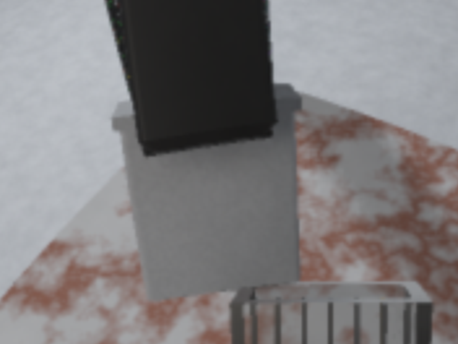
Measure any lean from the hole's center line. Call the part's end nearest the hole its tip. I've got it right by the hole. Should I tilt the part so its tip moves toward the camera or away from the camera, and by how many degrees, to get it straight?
Tip toward the camera, 17.6°
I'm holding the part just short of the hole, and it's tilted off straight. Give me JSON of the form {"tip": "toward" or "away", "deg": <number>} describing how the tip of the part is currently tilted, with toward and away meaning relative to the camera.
{"tip": "away", "deg": 17.6}
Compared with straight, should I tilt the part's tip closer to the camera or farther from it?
Closer to the camera.
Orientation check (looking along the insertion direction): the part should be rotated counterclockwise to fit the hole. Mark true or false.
False
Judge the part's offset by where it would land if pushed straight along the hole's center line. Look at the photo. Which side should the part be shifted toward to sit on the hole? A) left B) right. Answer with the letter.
B
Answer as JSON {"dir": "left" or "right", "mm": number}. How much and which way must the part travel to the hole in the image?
{"dir": "right", "mm": 17}
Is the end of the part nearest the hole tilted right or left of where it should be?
right
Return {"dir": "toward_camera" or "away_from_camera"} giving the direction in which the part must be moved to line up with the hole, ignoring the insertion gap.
{"dir": "toward_camera"}
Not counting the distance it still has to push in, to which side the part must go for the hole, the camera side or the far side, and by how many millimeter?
To the camera side, 3 mm.
